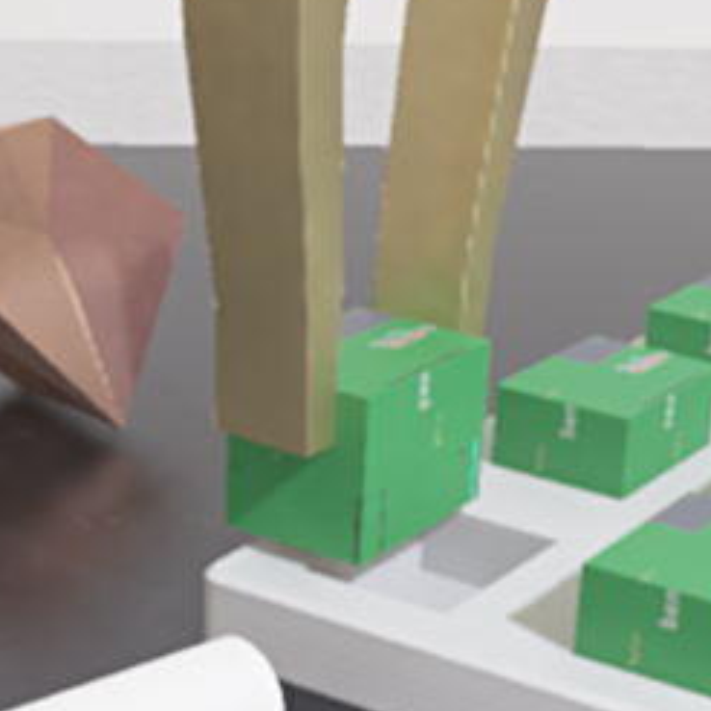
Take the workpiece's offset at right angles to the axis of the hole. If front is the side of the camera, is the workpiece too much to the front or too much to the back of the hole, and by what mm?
Too much to the back, 9 mm.

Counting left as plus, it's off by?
15 mm
